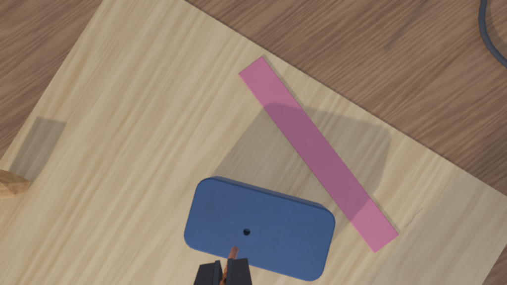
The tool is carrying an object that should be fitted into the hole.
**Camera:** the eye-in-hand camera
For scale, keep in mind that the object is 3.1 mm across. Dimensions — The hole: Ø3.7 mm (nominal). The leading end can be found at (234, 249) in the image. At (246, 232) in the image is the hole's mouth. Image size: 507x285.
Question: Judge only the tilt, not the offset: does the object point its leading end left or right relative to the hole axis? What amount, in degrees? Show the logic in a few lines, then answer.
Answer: Leading end at (234, 249)
30 mm back along its center line: (228, 270)
If it were straight, that would be at (227, 266)
The difference has a component of 0.5 px right
At about 2.76 px/mm, that's 0.5 / 2.76 = 0.2 mm
Its back end leans asin(0.2 / 30) = 0° that way
Answer: 0°
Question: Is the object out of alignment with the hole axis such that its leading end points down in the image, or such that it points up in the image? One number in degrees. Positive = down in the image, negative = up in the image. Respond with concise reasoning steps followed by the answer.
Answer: Leading end at (234, 249)
30 mm back along its center line: (228, 270)
If it were straight, that would be at (227, 266)
The difference has a component of 4.1 px down in the image
At about 2.81 px/mm, that's 4.1 / 2.81 = 1.5 mm
Its back end leans asin(1.5 / 30) = 3° that way, so its leading end points up in the image
Answer: -3
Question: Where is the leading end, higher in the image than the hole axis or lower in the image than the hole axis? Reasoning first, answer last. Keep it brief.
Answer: Leading end at (234, 249), hole at (246, 232)
Gap along the axis ≈ 34.0 mm
Pushed straight in, it lands at (240, 235)
Its miss has a component of 3.9 px down in the image
Scale that way ≈ 1.97 px/mm
Offset = 3.9 / 1.97 = 2.0 mm
Answer: Lower
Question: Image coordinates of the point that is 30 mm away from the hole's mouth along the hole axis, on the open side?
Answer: (242, 243)
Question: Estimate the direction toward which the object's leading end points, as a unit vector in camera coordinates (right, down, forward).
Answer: [0.03, 0.00, 1.00]
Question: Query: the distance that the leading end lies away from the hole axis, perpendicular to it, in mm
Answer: 3.7 mm
